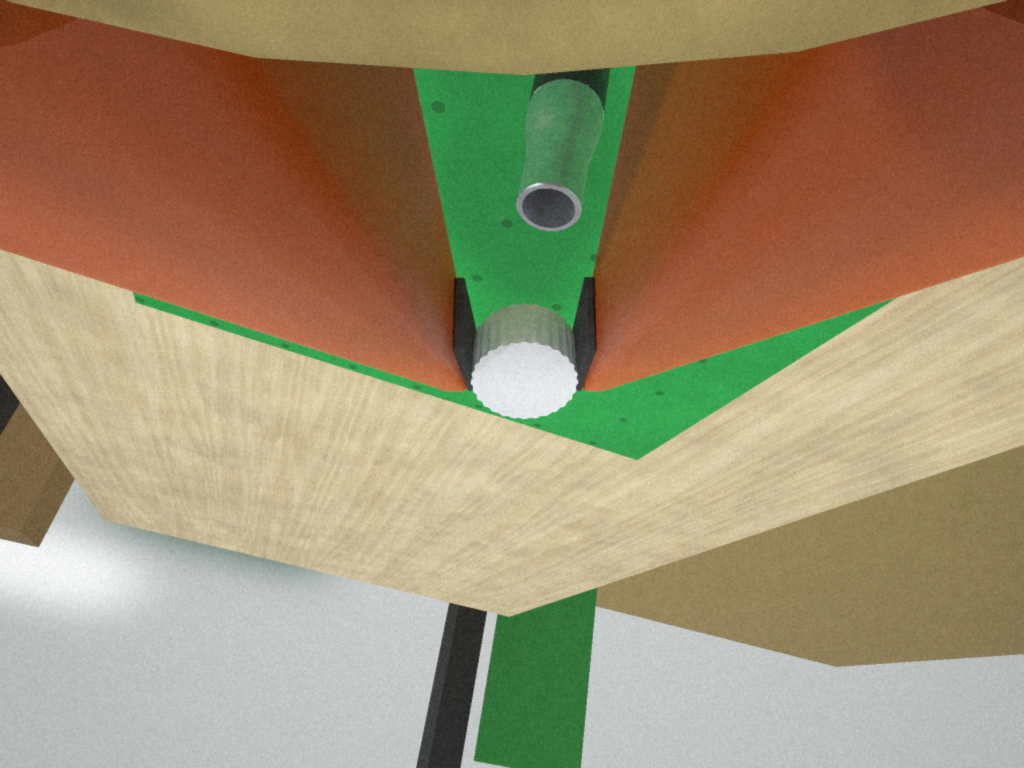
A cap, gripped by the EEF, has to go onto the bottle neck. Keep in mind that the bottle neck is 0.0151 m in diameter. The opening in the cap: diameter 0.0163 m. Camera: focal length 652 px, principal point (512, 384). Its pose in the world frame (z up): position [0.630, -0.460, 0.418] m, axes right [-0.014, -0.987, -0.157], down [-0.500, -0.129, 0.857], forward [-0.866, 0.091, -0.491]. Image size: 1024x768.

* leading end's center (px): (524, 343)
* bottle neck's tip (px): (548, 208)
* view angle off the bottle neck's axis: 45°
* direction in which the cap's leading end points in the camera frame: [0.01, -0.69, 0.72]
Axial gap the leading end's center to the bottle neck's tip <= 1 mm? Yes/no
no
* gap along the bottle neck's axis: 34.3 mm
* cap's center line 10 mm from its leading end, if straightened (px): (517, 384)
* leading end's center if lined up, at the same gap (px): (526, 330)
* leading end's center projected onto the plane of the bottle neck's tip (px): (545, 224)
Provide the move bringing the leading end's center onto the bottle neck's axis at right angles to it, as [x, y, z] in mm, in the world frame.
[5.1, -0.5, 0.0]
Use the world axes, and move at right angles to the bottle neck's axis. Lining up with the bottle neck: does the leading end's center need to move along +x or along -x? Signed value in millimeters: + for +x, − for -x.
5.1
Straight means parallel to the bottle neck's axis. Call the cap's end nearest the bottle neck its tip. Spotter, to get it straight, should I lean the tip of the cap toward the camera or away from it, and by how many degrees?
Toward the camera, 17°
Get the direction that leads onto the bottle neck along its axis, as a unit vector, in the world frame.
[0.00, 0.00, -1.00]
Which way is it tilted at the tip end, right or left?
left
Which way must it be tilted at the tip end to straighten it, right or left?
right
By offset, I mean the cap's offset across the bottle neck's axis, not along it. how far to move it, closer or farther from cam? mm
closer, 5.2 mm
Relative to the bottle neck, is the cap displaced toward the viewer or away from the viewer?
Away from the viewer
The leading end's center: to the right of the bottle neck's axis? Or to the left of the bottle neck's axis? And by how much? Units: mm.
0.0 mm
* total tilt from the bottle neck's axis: 18°
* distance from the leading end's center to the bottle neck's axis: 5.2 mm
